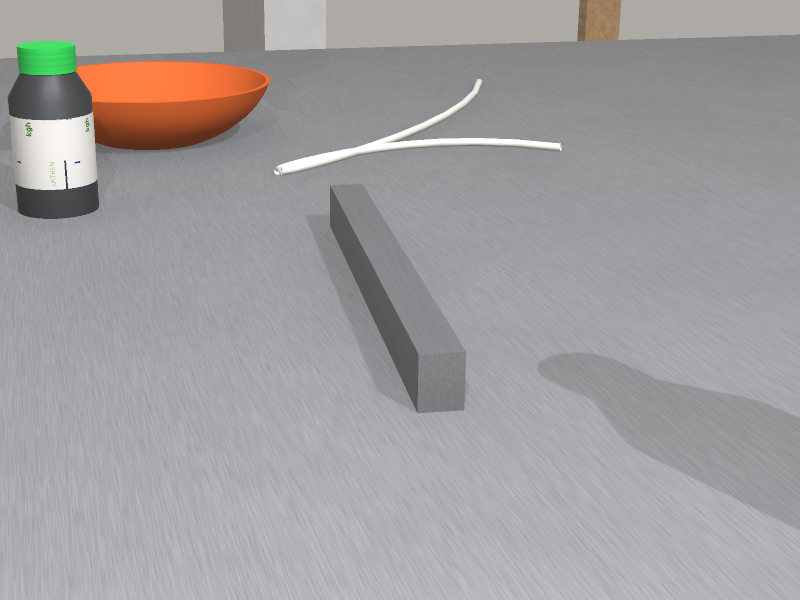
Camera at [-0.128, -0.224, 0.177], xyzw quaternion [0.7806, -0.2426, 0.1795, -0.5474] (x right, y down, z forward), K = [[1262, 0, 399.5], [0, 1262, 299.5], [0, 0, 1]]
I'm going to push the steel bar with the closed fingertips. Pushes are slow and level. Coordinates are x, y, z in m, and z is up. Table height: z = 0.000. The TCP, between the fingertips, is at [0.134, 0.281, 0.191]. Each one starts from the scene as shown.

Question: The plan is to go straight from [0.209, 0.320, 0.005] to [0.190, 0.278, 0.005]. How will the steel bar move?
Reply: It slides along with almost no turn.

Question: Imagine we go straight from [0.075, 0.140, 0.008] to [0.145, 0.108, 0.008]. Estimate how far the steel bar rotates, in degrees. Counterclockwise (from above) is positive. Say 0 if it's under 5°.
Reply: 15

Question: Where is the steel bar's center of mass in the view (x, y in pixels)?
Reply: [384, 276]

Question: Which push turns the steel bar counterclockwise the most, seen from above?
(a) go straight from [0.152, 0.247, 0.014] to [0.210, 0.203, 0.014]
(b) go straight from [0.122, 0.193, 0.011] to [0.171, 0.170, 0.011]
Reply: (b)

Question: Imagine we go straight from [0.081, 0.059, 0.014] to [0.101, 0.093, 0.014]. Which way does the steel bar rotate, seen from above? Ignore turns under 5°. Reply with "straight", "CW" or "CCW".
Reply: straight

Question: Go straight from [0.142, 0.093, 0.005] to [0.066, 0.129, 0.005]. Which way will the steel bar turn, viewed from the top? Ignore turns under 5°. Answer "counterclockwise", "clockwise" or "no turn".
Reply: clockwise

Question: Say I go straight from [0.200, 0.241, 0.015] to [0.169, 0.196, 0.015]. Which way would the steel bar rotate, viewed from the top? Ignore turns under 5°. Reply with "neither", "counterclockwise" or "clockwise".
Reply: neither
